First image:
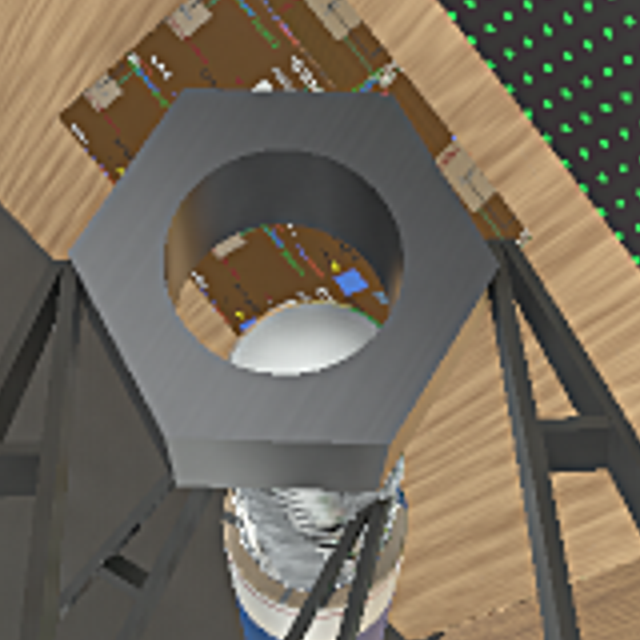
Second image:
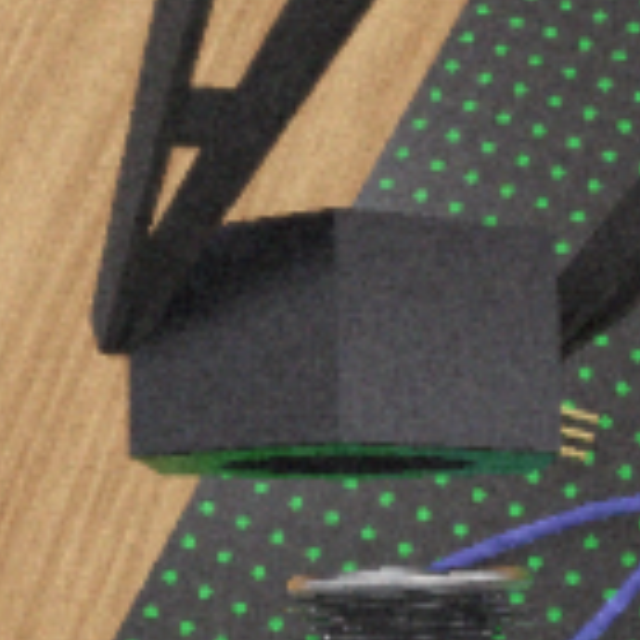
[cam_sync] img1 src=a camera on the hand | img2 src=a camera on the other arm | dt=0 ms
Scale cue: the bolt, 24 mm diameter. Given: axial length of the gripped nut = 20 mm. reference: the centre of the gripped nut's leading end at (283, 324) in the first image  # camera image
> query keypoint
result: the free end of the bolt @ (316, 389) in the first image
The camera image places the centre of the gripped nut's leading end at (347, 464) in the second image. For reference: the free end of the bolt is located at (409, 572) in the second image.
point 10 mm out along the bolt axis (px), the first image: (316, 360)
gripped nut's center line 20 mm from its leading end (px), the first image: (283, 260)
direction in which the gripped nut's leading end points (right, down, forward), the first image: [0.12, 0.31, 0.95]
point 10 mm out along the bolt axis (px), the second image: (405, 467)
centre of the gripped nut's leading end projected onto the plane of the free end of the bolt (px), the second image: (352, 575)
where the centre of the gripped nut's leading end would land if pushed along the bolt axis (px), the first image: (284, 356)

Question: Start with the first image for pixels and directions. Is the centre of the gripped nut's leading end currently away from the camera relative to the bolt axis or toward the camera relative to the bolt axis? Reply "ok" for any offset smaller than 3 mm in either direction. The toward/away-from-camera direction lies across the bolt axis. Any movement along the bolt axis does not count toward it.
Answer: away

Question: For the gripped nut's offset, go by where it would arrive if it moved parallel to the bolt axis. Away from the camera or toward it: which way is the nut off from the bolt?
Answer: away

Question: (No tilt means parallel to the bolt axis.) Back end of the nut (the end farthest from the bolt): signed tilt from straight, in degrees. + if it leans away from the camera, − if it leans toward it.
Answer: -2°

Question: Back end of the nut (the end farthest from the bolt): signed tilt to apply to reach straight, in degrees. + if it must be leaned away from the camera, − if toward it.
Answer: 2°

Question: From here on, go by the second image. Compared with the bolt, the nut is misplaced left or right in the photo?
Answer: Left

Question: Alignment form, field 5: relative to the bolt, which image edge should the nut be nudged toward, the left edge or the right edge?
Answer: Right edge
